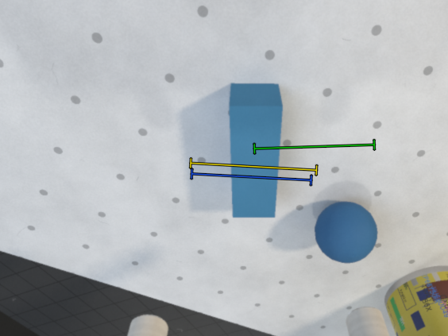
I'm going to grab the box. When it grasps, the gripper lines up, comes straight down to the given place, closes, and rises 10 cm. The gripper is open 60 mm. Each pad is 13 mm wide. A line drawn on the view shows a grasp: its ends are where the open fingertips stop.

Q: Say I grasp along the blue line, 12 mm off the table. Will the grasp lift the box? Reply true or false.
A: true
